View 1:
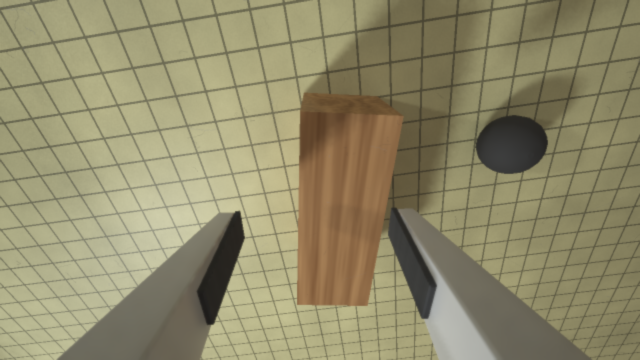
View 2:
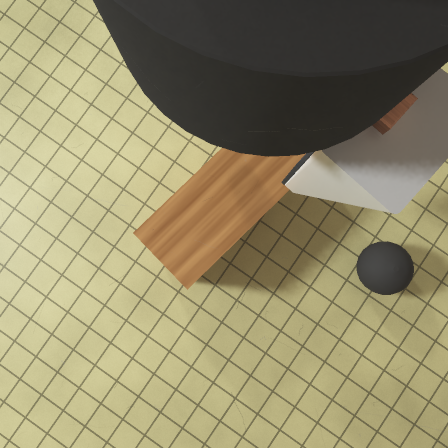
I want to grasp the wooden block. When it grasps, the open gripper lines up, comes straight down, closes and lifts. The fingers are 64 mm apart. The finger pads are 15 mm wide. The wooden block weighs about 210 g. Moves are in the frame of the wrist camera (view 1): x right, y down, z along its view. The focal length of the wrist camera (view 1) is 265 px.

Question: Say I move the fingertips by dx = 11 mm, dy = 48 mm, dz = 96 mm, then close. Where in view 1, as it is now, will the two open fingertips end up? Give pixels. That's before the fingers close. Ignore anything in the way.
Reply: (292, 263) and (371, 261)

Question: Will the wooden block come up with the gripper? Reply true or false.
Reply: true
